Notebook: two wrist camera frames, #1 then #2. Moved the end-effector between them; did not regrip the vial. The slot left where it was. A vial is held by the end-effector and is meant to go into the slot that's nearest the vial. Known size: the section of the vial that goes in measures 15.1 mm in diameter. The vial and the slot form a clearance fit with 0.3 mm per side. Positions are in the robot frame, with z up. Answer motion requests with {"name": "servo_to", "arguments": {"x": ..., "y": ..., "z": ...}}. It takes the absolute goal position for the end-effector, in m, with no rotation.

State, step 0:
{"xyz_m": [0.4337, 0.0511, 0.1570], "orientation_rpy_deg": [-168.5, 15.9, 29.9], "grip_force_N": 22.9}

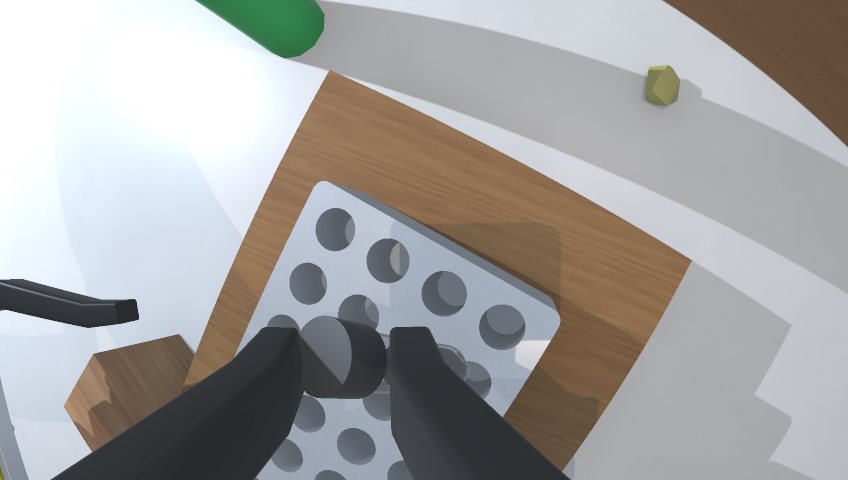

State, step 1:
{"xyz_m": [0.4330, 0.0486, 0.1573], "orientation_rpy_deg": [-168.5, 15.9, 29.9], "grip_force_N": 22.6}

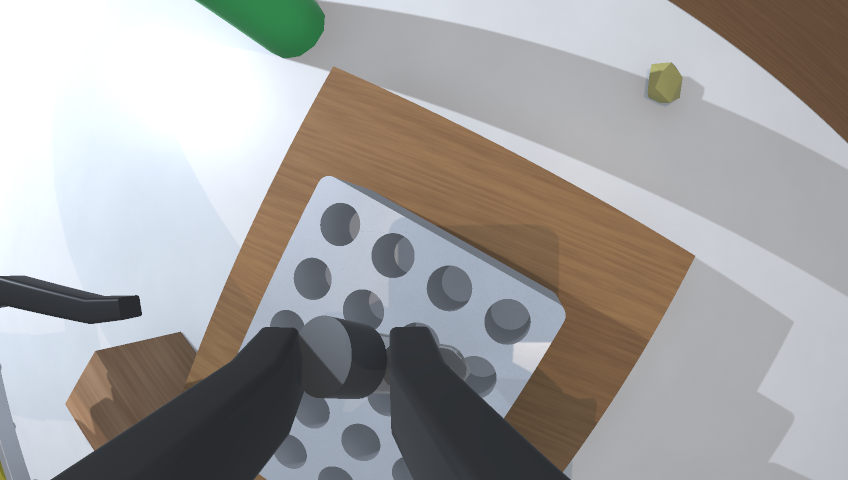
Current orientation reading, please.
[-168.5, 15.9, 29.9]
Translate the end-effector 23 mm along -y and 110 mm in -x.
{"name": "servo_to", "arguments": {"x": 0.3230, "y": 0.0256, "z": 0.1573}}
